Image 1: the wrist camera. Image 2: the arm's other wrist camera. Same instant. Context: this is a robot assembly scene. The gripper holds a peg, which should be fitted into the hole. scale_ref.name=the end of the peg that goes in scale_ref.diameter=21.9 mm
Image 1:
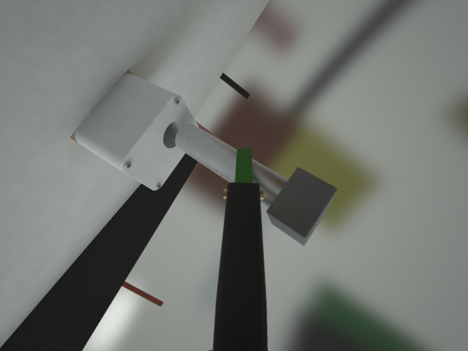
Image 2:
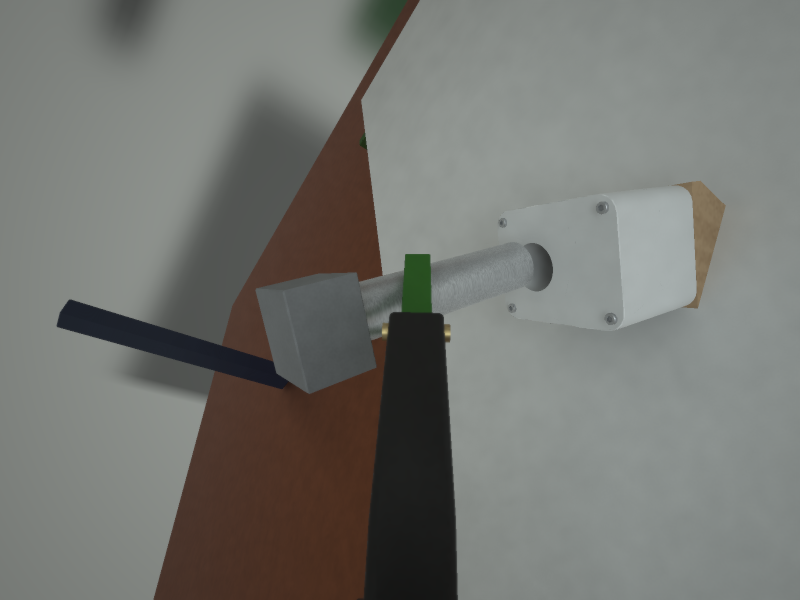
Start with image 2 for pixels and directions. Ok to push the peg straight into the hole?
Not yet. Swing the peg's back end 4° up in the image and 5° away from the camera, pivoting on its tip. Shift the peg 2.8 mm down in the image and 3.3 mm toward the camera. Then slide it straight in.
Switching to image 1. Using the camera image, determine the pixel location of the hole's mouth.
(174, 134)
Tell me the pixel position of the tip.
(186, 136)
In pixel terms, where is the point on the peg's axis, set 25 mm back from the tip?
(209, 151)
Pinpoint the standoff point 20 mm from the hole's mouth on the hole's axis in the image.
(194, 145)
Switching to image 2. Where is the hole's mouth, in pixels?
(533, 267)
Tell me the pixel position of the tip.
(514, 265)
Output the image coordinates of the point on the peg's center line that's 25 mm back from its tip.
(475, 277)
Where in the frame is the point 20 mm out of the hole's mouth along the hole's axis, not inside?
(500, 274)
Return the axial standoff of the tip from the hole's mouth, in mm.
8.1 mm
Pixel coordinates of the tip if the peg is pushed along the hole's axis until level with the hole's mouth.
(527, 262)
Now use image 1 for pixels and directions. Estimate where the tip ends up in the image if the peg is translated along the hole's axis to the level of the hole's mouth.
(178, 132)
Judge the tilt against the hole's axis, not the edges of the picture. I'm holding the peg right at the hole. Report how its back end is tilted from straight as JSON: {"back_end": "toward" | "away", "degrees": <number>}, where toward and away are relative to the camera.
{"back_end": "toward", "degrees": 5}
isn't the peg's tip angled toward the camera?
no
